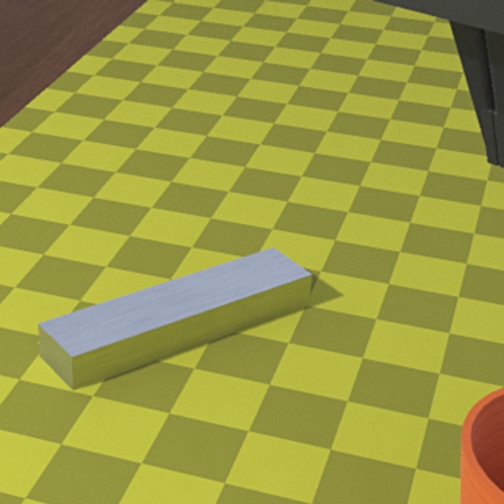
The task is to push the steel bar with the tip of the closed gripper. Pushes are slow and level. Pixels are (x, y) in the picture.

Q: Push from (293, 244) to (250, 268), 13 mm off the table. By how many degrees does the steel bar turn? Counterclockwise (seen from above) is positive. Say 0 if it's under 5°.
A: 0
